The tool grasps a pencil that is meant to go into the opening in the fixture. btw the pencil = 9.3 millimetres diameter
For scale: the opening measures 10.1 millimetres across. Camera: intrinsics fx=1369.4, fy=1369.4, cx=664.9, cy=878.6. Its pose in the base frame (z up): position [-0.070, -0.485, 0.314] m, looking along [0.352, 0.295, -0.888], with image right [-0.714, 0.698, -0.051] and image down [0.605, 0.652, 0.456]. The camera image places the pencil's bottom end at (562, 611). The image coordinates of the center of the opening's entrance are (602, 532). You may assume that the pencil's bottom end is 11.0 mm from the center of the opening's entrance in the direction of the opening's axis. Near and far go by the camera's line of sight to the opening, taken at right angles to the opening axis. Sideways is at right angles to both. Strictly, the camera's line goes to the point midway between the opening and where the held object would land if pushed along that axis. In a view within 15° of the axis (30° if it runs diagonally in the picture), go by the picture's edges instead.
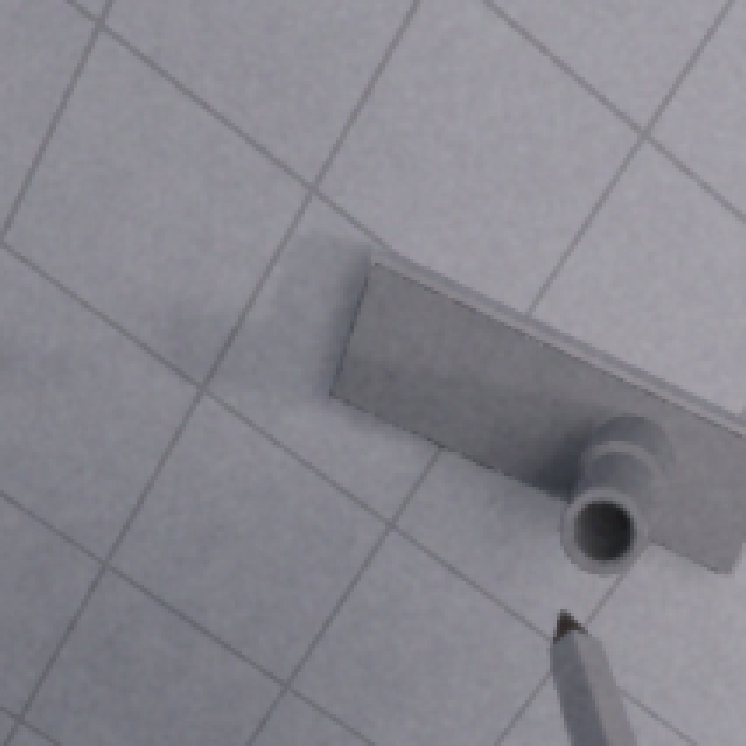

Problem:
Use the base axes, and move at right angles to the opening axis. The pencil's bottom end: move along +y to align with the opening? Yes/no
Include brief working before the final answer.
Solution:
Move right ≈ 1.3 mm, along [-0.38, 0.92, 0.00]
Move farther from the camera ≈ -11.9 mm, along [0.92, 0.38, 0.00]
y: 1.3 × 0.92 + -11.9 × 0.38 = -3.3 mm
=> no
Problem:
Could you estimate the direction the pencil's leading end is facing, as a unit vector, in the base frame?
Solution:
[0.10, -0.21, -0.97]
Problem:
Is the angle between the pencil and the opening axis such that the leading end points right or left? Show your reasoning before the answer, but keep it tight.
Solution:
Leading end at (562, 611)
30 mm back along its center line: (584, 683)
If it were straight, that would be at (538, 669)
The difference has a component of 47.7 px right
At about 6.9 px/mm, that's 47.7 / 6.9 = 6.9 mm
Its rear end leans asin(6.9 / 30) = 13° that way, so its leading end points left
=> left
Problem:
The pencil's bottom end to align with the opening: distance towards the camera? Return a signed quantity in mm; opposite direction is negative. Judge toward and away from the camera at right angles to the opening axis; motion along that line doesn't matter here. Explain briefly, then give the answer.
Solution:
Leading end at (562, 611), opening at (602, 532)
Gap along the axis ≈ 11.0 mm
Pushed straight in, it lands at (570, 593)
Its miss has a component of 68.3 px farther from the camera
Scale that way ≈ 5.76 px/mm
Offset = 68.3 / 5.76 = 11.9 mm
=> +11.9
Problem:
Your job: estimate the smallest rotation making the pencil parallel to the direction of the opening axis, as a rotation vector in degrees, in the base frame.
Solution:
[12, 6, 0]
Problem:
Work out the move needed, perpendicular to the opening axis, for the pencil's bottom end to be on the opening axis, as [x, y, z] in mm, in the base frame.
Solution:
[-11.4, -3.3, 0.0]
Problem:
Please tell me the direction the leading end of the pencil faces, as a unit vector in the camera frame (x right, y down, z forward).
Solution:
[-0.17, -0.52, 0.84]
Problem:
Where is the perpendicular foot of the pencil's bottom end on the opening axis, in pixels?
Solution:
(596, 548)
